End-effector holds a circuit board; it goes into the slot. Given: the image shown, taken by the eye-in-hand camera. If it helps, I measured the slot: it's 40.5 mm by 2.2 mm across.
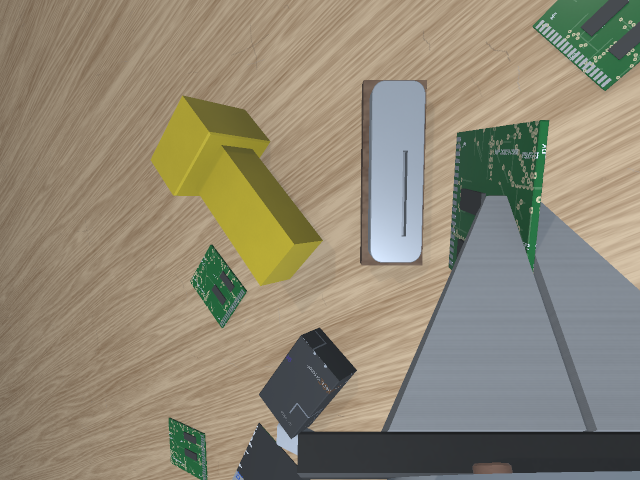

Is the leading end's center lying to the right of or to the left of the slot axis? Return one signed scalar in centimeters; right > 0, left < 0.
0.0
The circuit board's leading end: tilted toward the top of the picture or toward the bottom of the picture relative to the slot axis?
Up
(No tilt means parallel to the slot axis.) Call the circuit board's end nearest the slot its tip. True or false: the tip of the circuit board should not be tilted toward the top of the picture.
True
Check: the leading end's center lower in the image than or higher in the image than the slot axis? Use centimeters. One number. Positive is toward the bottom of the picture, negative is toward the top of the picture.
0.3
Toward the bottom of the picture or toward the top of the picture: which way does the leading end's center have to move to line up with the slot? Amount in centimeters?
0.3 cm up
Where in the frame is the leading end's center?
(455, 202)
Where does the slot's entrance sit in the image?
(404, 194)
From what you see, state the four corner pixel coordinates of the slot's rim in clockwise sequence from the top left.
(403, 150), (407, 150), (405, 236), (401, 236)
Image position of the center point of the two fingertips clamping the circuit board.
(504, 202)
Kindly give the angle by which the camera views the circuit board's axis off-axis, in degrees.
19
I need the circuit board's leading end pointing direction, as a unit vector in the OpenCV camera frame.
[0.00, -0.20, 0.98]
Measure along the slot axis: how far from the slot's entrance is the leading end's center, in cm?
Unclear from nearly end-on: roughly 6.7 to 8.9 cm. A look from the side would help.
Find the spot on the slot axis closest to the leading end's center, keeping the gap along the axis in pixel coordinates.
(454, 191)
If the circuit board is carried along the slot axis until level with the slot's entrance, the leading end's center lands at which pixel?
(404, 200)
